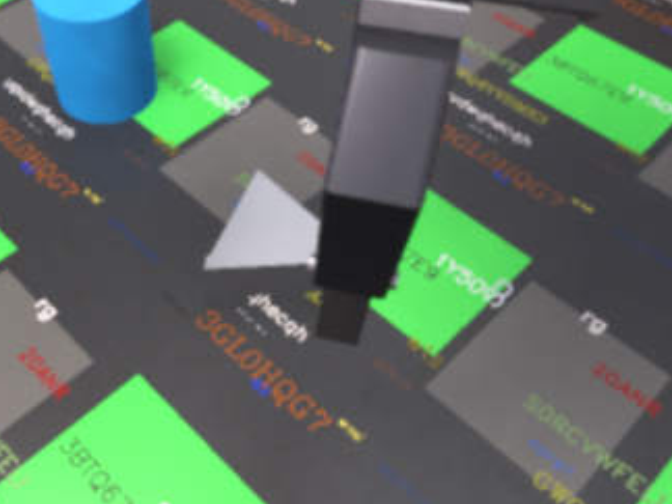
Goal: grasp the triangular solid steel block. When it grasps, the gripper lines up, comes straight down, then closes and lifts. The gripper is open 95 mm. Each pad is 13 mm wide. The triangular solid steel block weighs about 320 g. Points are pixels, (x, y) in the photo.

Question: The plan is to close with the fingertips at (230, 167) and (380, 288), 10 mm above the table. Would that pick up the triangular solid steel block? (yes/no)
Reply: yes
